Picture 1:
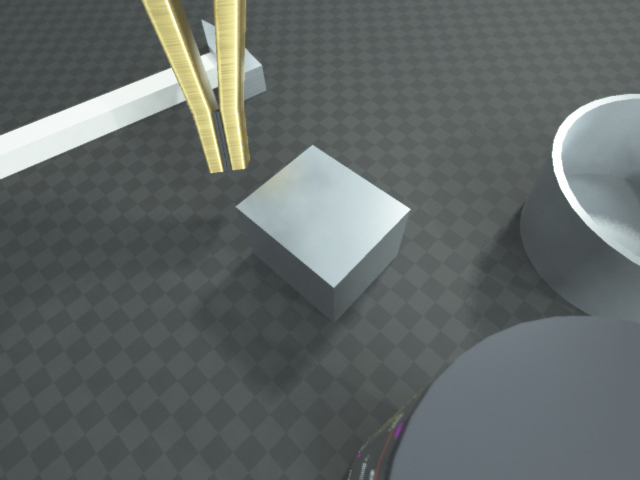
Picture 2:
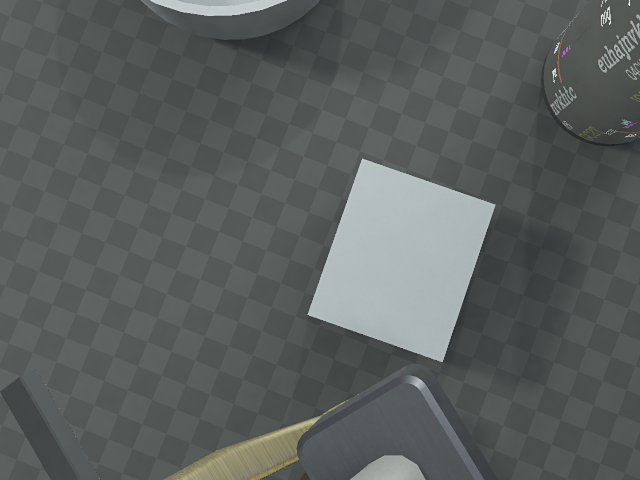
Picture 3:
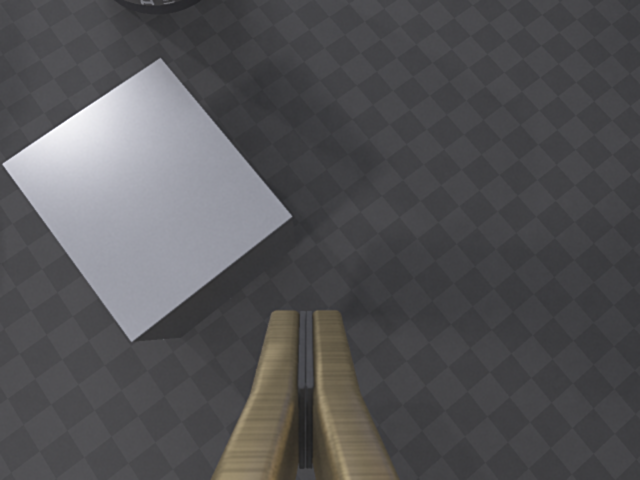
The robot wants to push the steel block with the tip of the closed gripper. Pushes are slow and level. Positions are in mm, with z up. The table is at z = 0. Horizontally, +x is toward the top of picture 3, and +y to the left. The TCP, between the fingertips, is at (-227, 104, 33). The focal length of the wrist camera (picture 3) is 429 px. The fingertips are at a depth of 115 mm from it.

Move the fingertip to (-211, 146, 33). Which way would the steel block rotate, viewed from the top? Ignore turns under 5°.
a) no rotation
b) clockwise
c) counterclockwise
b

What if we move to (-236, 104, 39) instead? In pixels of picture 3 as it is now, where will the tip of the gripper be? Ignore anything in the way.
(305, 388)

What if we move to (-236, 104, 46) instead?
(305, 389)
